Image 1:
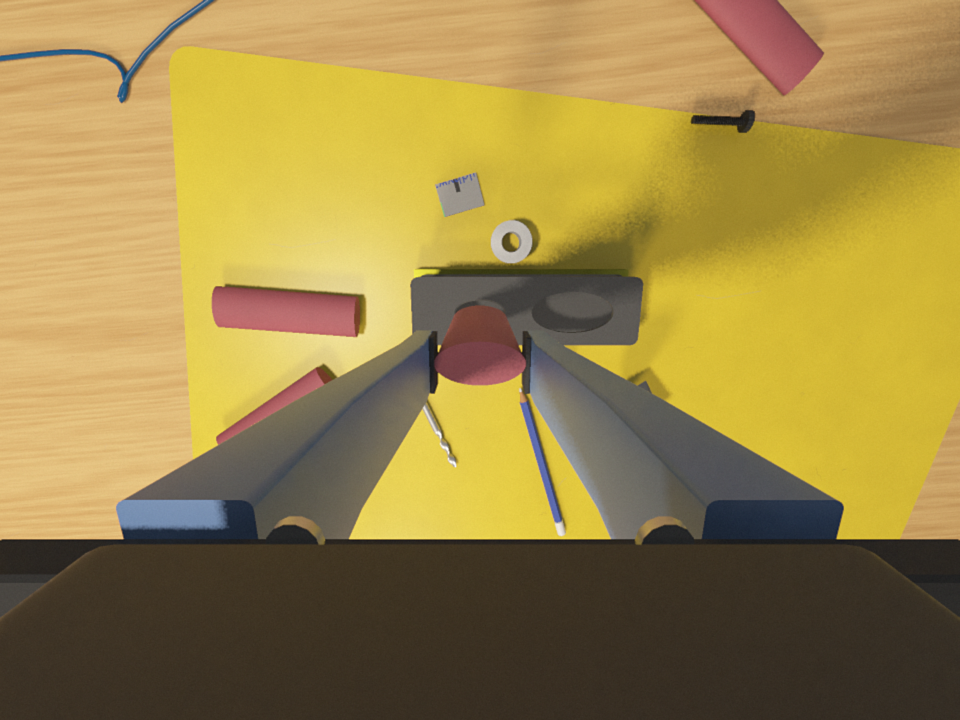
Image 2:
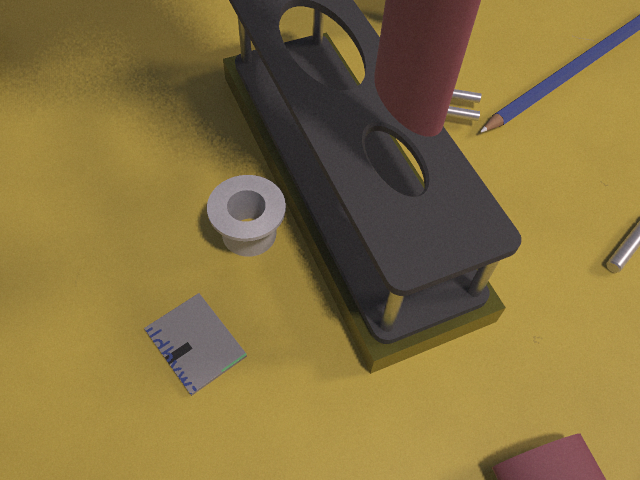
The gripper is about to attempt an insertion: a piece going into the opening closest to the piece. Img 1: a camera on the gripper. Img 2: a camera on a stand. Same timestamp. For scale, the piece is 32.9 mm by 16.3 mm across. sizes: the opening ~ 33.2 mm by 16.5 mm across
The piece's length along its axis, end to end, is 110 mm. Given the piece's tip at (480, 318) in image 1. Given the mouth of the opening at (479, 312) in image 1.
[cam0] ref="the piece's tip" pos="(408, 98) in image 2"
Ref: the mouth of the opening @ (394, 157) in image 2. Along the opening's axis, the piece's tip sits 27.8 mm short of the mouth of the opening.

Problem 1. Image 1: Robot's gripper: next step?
It's lined up and straight, so slide it straight in.
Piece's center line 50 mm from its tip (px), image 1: (480, 333)
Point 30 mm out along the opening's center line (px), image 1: (479, 319)
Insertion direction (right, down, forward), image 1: [0.00, -0.25, 0.97]
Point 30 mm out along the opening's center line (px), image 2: (409, 92)
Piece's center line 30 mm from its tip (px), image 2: (426, 13)
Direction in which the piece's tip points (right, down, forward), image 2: [-0.04, 0.54, 0.84]
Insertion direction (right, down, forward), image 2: [-0.04, 0.54, 0.84]
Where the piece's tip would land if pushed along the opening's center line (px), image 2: (394, 157)
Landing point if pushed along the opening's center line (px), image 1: (480, 312)
